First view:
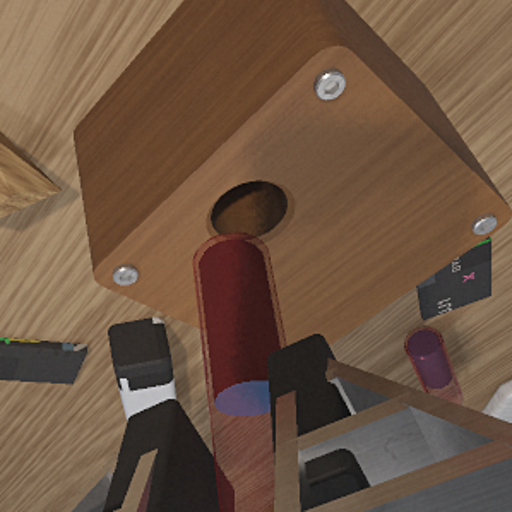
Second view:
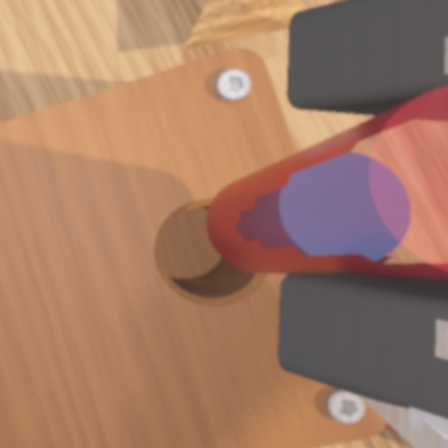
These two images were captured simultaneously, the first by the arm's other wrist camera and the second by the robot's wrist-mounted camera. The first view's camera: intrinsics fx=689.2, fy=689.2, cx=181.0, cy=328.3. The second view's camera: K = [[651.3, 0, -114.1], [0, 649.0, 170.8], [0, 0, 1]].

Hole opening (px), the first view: (250, 216)
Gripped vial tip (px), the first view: (230, 255)
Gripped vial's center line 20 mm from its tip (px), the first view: (244, 352)
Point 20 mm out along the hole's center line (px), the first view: (280, 297)
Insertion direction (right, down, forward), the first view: [-0.18, -0.78, 0.60]
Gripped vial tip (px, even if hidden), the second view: (256, 225)
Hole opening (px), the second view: (211, 252)
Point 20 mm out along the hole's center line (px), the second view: (250, 269)
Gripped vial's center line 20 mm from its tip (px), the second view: (311, 214)
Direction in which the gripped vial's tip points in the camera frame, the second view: [0.24, 0.14, 0.96]
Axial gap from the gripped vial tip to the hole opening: 9.6 mm
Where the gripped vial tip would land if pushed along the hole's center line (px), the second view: (237, 221)
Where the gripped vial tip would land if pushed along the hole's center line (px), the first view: (218, 217)
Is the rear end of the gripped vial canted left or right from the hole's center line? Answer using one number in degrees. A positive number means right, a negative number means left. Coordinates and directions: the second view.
-0.1
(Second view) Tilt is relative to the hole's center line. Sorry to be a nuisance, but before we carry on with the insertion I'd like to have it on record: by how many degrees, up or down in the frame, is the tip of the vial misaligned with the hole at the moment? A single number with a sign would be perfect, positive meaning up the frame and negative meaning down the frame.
-7.2°
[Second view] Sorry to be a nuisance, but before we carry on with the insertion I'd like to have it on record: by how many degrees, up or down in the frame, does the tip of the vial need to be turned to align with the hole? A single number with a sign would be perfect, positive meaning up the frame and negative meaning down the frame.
+7.2°
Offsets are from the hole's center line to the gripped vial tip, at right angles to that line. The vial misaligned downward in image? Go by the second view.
No
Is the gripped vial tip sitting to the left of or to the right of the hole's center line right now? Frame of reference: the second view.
Right
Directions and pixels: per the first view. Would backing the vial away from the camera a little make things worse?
No
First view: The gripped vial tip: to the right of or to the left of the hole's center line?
Left
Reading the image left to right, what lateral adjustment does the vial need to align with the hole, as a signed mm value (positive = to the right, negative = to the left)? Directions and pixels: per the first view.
+5.7 mm
